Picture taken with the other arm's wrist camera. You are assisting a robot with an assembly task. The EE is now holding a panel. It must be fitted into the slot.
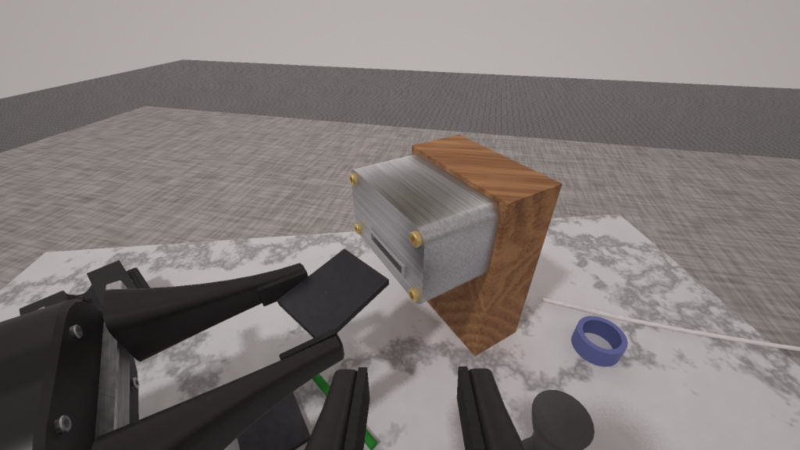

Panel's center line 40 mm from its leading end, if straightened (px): (286, 295)
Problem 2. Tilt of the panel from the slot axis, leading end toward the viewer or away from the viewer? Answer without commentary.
Away
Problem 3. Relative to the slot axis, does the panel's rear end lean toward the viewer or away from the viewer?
Toward
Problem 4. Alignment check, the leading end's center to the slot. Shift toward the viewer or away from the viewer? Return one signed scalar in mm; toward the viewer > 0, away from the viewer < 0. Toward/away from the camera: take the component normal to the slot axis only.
2
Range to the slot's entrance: 17.1 cm
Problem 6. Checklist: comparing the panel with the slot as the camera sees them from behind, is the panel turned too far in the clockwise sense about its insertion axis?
Yes
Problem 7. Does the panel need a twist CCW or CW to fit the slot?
It needs a 5.7° twist CCW.
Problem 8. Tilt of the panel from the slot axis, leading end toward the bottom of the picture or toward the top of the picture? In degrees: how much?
Up, 17.9°
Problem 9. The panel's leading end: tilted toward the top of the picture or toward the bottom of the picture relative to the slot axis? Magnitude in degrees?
Up, 17.9°
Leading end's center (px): (366, 265)
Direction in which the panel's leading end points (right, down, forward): [0.65, -0.54, 0.53]
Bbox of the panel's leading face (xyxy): [344, 248, 389, 284]
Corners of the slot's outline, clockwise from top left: (371, 232), (401, 267), (401, 274), (371, 239)
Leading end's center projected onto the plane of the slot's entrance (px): (386, 257)
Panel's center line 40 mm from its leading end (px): (301, 320)
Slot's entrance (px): (385, 252)
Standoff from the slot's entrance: 12 mm
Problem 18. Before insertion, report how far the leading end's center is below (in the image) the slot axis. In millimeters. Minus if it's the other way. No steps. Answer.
3
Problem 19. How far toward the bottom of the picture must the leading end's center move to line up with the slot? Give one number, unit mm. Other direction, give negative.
-3
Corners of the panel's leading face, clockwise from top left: (344, 248), (389, 279), (389, 284), (345, 253)
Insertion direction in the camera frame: [0.86, -0.30, 0.42]
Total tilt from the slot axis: 19.5°
